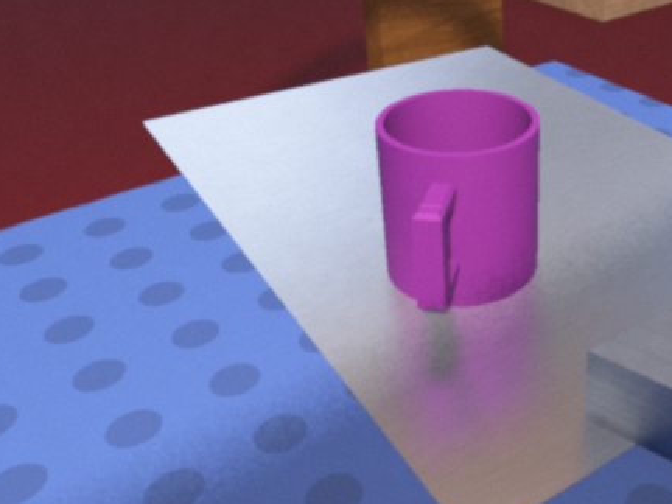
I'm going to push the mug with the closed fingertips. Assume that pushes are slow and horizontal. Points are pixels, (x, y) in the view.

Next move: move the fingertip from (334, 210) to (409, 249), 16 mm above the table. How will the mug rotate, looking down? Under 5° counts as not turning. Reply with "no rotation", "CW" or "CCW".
CCW
